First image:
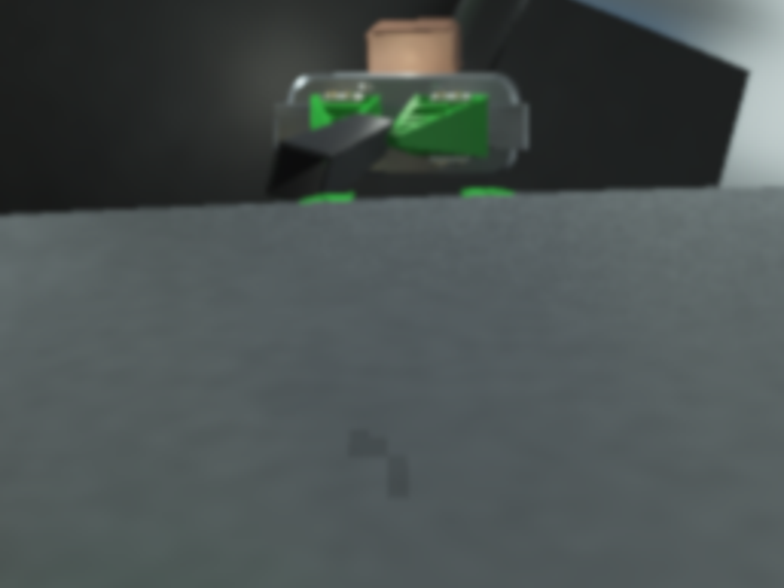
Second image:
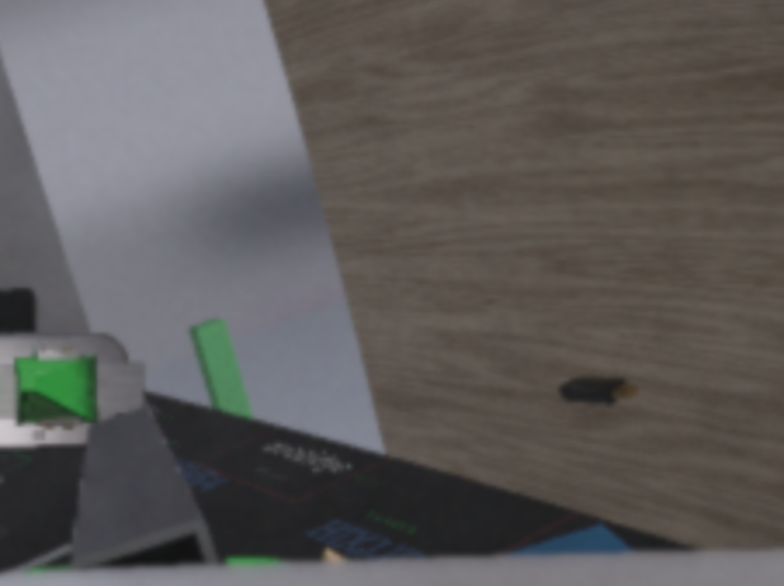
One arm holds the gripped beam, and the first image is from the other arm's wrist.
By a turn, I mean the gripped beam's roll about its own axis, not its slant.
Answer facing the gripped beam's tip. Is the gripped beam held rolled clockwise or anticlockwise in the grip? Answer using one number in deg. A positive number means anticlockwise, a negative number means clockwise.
-16
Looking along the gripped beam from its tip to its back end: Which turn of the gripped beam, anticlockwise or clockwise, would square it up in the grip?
Anticlockwise
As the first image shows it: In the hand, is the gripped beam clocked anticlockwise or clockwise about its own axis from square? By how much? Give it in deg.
16 degrees clockwise
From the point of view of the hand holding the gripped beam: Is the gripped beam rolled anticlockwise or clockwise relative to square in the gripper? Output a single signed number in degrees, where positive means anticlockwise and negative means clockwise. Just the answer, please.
16
